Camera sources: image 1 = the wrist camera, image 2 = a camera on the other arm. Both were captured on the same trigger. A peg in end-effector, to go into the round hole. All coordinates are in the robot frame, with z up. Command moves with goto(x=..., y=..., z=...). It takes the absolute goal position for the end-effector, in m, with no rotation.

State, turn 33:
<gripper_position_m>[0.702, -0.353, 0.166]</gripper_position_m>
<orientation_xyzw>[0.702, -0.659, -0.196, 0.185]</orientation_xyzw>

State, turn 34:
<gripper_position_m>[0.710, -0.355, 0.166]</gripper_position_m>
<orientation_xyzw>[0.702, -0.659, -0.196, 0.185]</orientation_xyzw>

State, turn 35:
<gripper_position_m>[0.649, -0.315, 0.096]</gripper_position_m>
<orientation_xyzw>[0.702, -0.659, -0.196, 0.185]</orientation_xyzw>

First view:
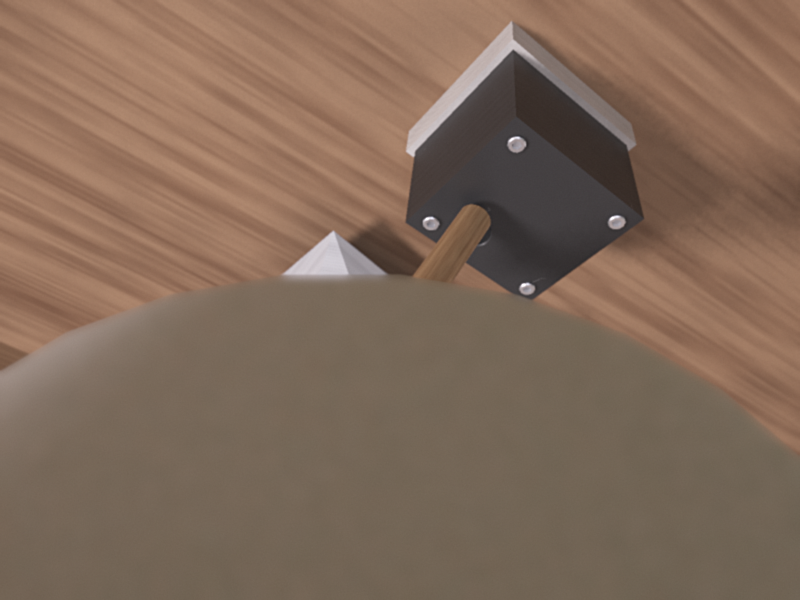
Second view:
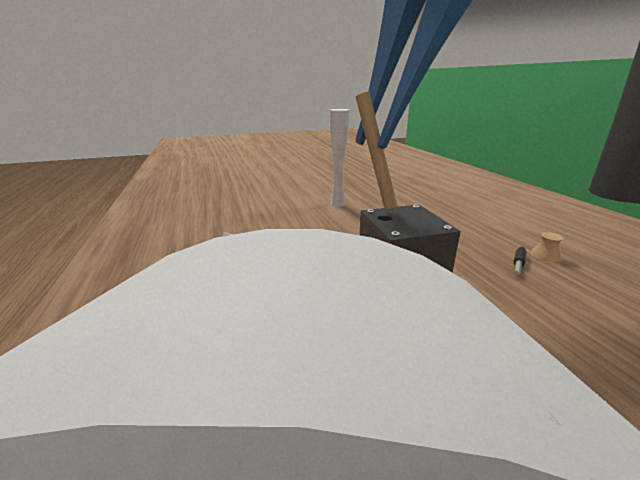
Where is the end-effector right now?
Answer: [0.649, -0.315, 0.096]
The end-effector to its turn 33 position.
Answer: goto(x=0.702, y=-0.353, z=0.166)
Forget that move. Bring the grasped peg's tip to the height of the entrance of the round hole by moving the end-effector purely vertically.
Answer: goto(x=0.649, y=-0.315, z=0.092)
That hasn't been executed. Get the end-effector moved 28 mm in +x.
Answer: goto(x=0.677, y=-0.315, z=0.096)
